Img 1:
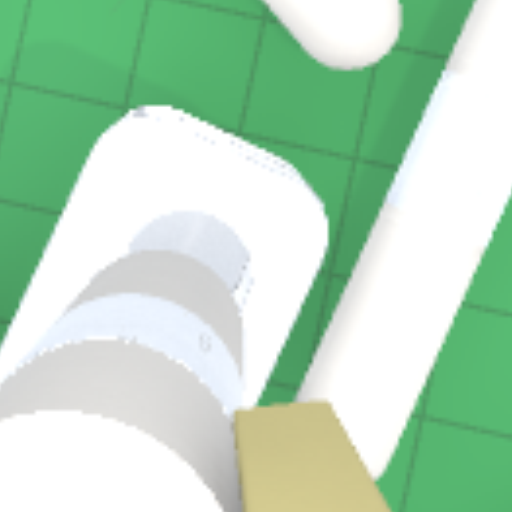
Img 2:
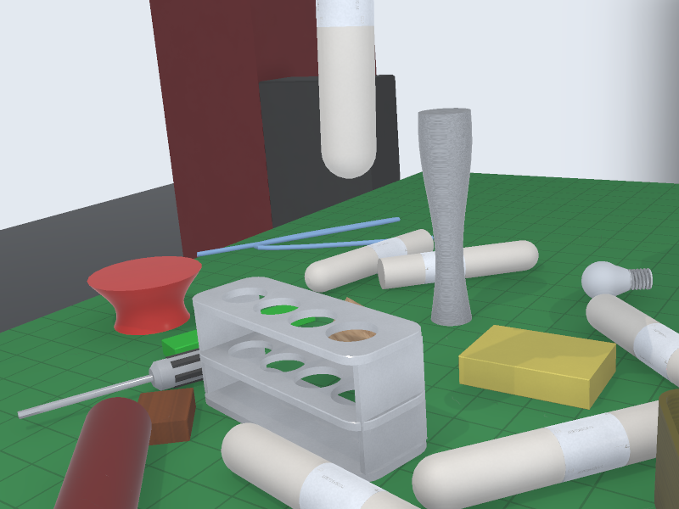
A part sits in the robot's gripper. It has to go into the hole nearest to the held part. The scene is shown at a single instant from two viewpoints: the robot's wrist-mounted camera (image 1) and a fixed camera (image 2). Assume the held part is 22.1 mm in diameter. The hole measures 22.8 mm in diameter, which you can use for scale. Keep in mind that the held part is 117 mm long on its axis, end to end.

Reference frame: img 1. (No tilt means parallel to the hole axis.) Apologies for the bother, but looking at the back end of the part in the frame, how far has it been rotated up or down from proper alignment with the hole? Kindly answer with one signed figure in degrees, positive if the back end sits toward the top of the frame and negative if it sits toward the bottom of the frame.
+2.1°
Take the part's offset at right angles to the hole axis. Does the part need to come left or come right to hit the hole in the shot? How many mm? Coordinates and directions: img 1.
Right, 2.6 mm
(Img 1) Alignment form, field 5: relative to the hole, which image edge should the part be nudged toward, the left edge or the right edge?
Right edge
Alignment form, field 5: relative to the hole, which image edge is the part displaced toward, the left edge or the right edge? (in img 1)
Left edge
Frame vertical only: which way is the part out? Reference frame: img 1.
Toward the top
